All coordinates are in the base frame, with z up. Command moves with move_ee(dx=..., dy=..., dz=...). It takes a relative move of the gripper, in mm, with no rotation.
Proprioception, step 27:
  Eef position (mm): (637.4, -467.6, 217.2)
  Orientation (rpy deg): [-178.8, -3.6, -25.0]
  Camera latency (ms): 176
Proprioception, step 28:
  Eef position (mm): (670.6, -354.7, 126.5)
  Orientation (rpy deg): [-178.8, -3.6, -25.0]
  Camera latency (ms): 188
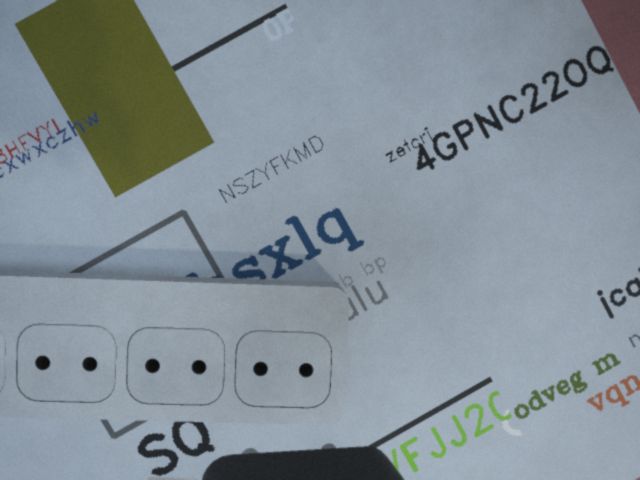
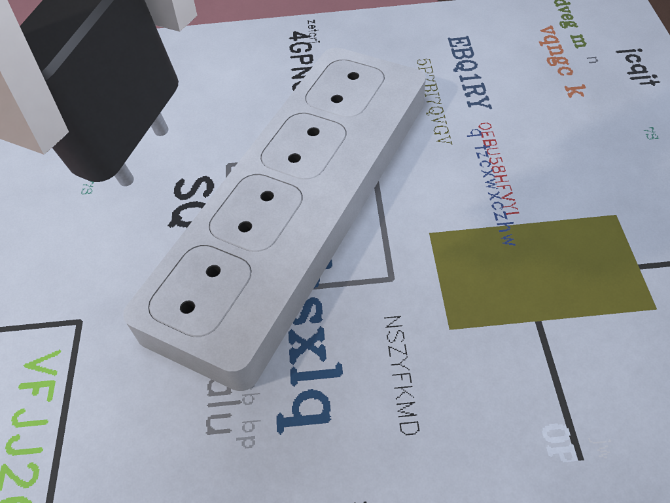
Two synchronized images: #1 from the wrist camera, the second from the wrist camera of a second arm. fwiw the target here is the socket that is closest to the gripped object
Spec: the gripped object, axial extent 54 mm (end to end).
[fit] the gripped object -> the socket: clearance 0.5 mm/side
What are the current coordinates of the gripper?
(670.6, -354.7, 126.5)

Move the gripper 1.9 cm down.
move_ee(dx=0.0, dy=0.0, dz=-19.0)

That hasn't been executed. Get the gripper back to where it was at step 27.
move_ee(dx=-33.2, dy=-112.9, dz=90.7)
